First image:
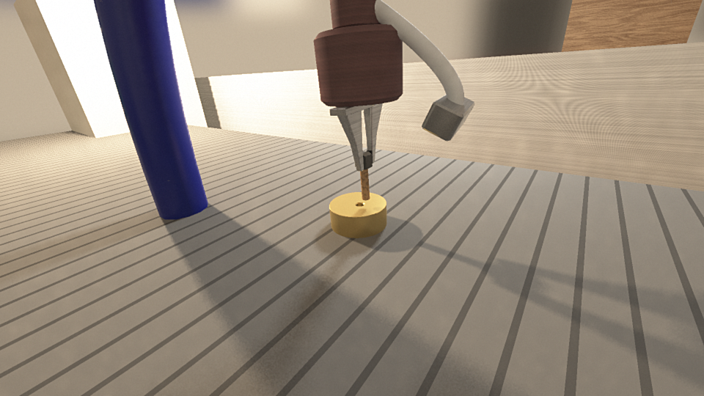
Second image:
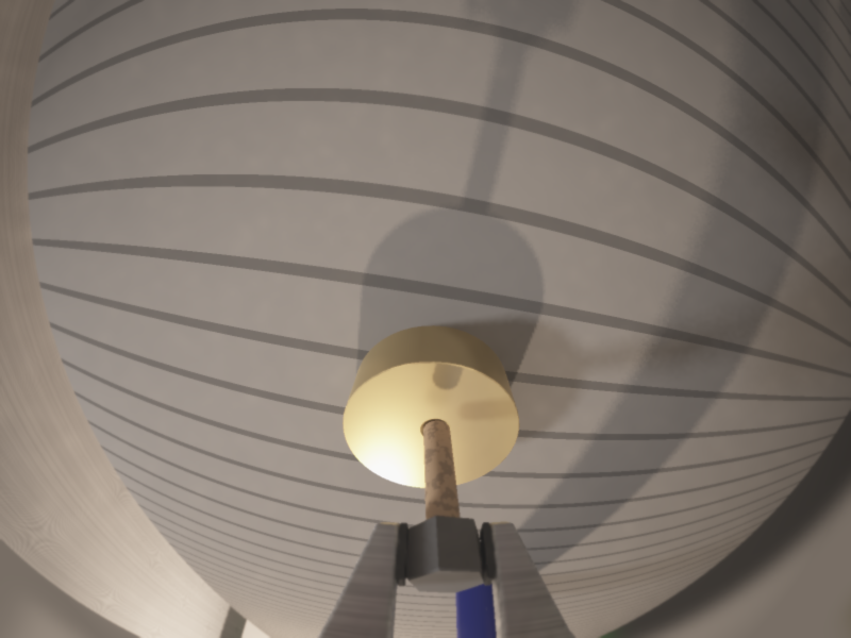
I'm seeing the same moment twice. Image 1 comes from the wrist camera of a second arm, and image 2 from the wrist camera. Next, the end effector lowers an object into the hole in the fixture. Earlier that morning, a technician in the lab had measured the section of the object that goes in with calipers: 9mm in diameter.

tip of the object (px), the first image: (365, 198)
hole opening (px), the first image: (359, 204)
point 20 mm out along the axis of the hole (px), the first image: (359, 188)
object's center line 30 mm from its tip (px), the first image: (364, 174)
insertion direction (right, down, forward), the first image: [0.06, 0.91, 0.41]
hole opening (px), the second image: (435, 429)
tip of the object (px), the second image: (436, 430)
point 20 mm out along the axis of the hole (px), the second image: (435, 471)
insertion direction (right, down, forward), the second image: [0.02, -0.42, 0.91]
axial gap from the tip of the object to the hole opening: 9 mm
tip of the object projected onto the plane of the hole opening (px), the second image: (436, 413)
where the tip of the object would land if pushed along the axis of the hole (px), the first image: (366, 205)
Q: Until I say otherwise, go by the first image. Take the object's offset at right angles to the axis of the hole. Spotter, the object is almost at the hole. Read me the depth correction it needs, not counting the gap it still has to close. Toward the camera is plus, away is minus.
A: -4 mm
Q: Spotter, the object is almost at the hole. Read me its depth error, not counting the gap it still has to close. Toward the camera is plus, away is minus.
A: +4 mm
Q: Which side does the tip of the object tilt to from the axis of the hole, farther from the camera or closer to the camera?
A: farther
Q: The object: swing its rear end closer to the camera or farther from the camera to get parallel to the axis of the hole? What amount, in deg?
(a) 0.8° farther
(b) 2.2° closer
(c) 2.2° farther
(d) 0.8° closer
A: c
